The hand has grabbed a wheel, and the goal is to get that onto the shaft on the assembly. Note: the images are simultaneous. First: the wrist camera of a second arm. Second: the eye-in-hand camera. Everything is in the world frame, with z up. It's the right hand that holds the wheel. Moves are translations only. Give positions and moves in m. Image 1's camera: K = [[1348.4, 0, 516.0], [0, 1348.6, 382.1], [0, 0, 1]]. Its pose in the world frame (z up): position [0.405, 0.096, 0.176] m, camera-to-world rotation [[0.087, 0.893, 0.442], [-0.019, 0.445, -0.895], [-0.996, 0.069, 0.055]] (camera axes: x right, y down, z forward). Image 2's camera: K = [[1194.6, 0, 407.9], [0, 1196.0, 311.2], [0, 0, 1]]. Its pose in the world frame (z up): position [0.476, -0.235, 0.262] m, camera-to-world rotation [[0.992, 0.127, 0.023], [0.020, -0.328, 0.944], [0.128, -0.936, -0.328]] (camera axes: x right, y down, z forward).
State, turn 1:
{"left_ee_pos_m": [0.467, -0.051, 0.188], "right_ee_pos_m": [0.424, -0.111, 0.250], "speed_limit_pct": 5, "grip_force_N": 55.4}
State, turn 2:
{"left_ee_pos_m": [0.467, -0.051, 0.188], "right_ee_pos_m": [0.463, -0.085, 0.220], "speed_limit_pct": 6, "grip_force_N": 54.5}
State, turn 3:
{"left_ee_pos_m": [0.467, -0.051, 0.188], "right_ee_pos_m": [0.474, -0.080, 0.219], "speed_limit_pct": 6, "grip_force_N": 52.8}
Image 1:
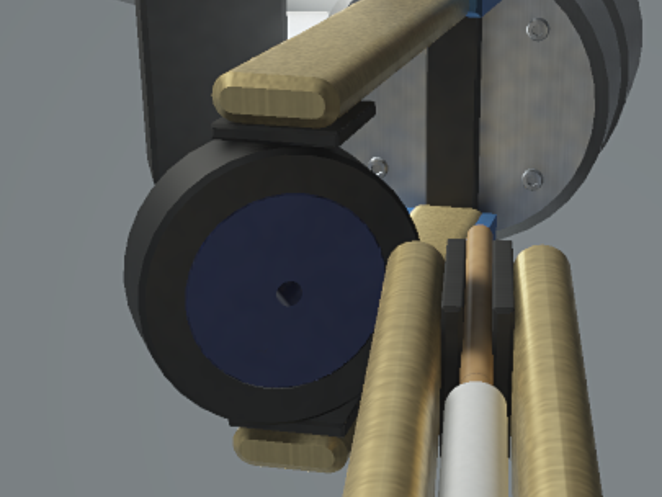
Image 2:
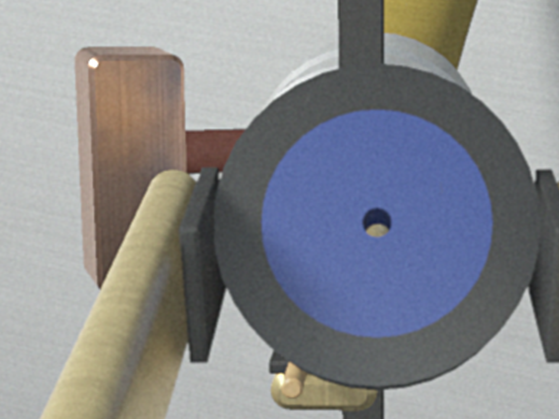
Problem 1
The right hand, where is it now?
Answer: [0.474, -0.080, 0.219]
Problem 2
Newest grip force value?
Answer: 52.8 N
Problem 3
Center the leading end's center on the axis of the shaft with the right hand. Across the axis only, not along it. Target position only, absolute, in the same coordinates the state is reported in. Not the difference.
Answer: [0.464, -0.081, 0.191]
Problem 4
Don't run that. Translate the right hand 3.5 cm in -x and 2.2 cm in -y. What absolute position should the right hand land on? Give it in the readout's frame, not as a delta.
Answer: [0.439, -0.102, 0.219]
